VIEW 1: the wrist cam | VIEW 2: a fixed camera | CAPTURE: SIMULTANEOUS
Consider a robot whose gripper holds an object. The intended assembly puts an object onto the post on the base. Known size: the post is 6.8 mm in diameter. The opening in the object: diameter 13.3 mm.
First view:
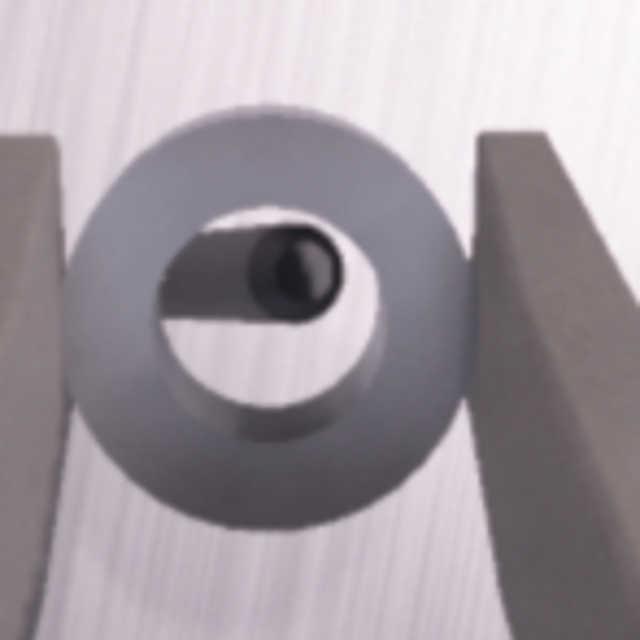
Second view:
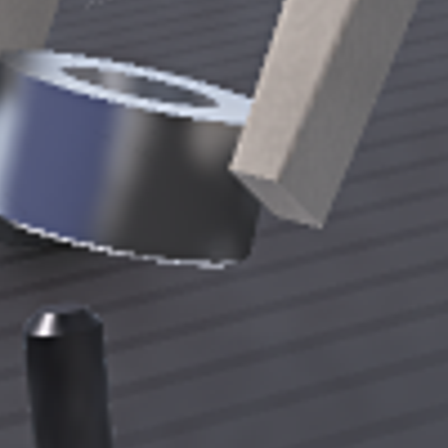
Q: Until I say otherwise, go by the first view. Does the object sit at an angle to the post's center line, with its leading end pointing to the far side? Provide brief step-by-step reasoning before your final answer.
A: Leading end at [268, 298]
10 mm back along its center line: [268, 322]
If it were straight, that would be at [318, 298]
The difference has a component of 47.4 px to the near side
At about 16.68 px/mm, that's 47.4 / 16.68 = 2.8 mm
Its rear end leans asin(2.8 / 10) = 16° that way, so its leading end points to the far side
Answer: yes

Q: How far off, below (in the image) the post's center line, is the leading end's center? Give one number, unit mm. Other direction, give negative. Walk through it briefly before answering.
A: Leading end at [268, 298], post at [303, 273]
Gap along the axis ≈ 6.6 mm
Pushed straight on, it lands at [238, 298]
Its miss has a component of 24.5 px toward the bottom of the picture
Scale that way ≈ 15.63 px/mm
Offset = 24.5 / 15.63 = 1.6 mm
Answer: 1.6

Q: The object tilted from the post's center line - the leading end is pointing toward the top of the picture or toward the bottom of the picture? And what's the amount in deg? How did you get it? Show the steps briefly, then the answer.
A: Leading end at [268, 298]
10 mm back along its center line: [268, 322]
If it were straight, that would be at [318, 298]
The difference has a component of 22.7 px toward the bottom of the picture
At about 17.58 px/mm, that's 22.7 / 17.58 = 1.3 mm
Its rear end leans asin(1.3 / 10) = 7° that way, so its leading end points toward the top of the picture
Answer: 7° up

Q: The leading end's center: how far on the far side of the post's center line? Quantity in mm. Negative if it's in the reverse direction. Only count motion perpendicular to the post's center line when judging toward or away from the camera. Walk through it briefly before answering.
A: The first view: leading end at [268, 298], post at [303, 273]
The second view: leading end at [108, 225], post at [60, 308]
Let g be the gap along the axis, d the offset away from the first view's camera, and s the offset downward in the first view
s ≈ 1.6 mm
In the first view it looks -2.2 mm out along the axis: 0.3 g + 0.95 d - 0.02 s = -2.2
In the second view it looks 6.4 mm out along the axis: 0.98 g + 0.09 d + 0.2 s = 6.4
Solving: g = 6.6 mm, d = -4.4 mm
Answer: -4.4
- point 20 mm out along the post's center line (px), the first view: [409, 270]
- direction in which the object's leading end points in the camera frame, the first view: [0.01, -0.16, 0.99]
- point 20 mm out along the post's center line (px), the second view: [36, 70]
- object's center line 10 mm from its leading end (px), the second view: [135, 107]
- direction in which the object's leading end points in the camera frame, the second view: [-0.21, 0.94, 0.26]
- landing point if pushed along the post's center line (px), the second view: [115, 303]
